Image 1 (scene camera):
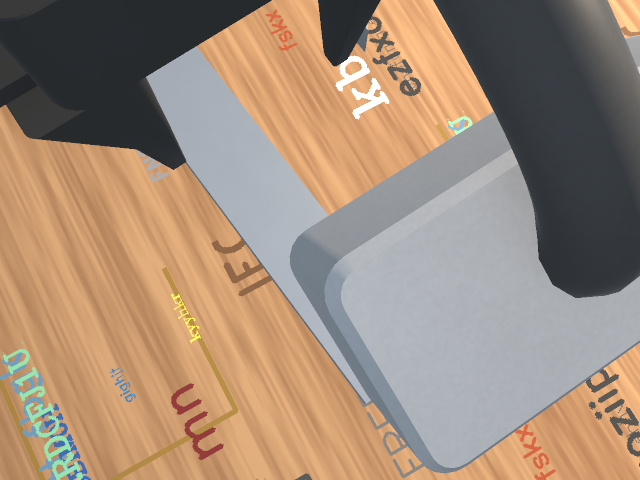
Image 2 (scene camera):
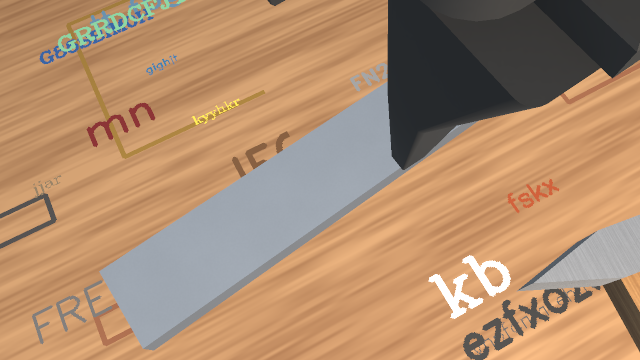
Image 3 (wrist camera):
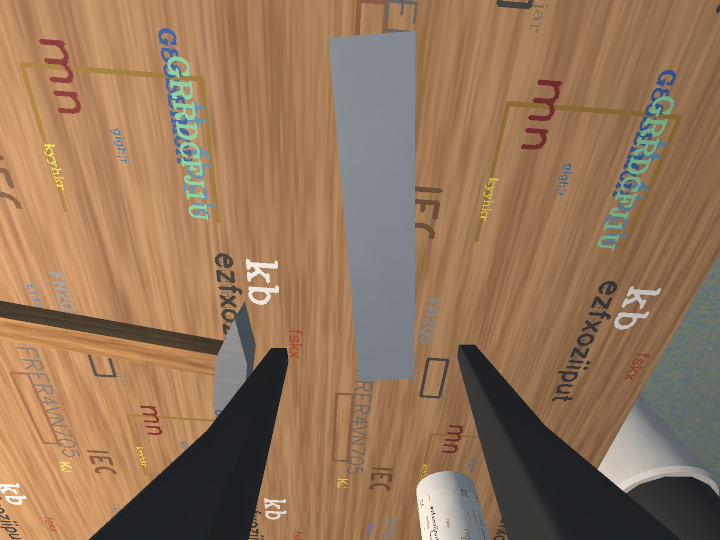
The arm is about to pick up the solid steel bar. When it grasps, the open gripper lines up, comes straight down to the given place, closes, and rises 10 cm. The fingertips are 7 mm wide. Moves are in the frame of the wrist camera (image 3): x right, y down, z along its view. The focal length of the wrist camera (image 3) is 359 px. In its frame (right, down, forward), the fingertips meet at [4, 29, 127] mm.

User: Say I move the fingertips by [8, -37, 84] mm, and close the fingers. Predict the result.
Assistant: It's held firmly, and lifts cleanly.
